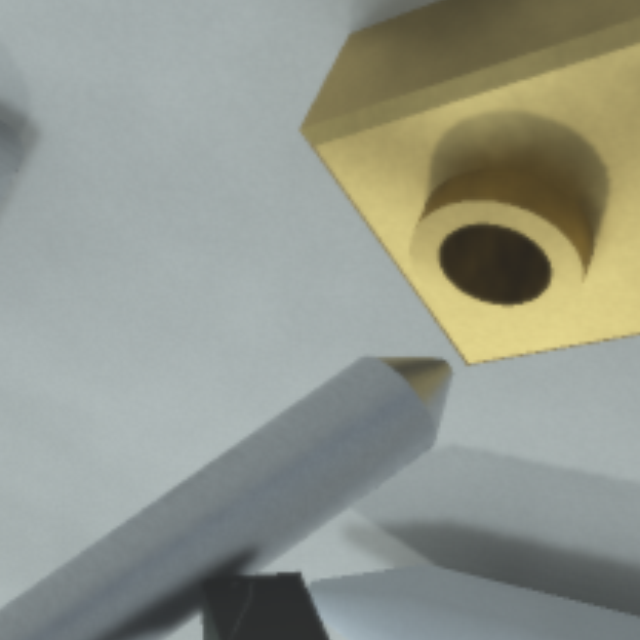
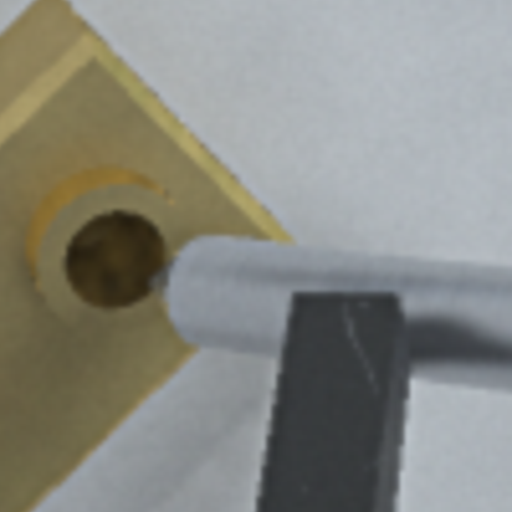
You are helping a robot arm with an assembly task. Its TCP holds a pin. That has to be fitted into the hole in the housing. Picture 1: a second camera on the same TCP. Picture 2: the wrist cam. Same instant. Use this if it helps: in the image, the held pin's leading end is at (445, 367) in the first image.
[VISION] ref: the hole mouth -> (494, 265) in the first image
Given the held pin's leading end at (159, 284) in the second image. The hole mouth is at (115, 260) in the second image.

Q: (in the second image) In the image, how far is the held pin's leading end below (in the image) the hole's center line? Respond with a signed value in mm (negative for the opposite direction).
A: -2.5

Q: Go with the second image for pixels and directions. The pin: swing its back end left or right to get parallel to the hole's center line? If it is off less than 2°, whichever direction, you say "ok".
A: Left

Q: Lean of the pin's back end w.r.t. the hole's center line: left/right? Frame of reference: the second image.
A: Right

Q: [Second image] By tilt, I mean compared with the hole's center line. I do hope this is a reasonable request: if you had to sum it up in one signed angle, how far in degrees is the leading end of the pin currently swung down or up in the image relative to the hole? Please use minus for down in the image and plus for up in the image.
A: -8.7°

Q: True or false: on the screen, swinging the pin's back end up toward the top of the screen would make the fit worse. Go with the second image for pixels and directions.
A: True

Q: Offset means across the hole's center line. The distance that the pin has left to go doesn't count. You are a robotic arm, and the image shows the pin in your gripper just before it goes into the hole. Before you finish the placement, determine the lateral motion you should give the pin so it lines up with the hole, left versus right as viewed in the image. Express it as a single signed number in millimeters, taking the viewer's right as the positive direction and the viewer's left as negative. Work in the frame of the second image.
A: -1.2 mm

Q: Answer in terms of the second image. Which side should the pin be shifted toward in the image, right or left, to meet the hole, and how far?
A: Left, 1.2 mm
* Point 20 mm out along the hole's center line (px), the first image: (440, 409)
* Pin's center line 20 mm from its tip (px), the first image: (280, 483)
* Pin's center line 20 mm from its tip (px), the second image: (321, 306)
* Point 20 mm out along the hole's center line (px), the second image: (172, 343)
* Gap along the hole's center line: 12.5 mm
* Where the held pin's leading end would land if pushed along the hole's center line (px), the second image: (124, 235)
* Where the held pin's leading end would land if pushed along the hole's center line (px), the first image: (477, 280)
